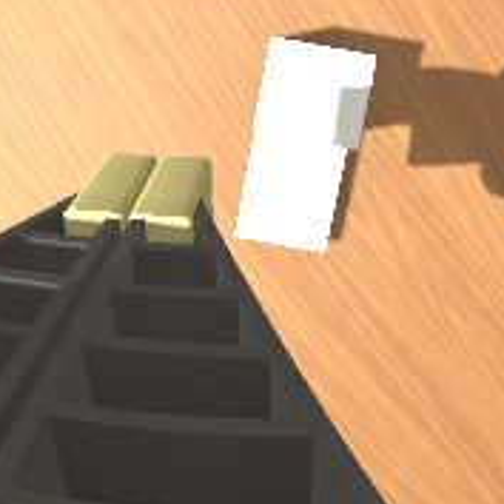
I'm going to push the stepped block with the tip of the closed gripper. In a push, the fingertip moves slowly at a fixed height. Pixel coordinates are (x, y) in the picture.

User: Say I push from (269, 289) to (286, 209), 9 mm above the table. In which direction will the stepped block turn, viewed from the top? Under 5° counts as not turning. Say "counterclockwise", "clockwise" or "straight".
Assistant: straight

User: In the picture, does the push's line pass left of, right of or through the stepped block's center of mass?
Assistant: Through it

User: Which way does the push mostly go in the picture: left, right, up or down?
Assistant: up
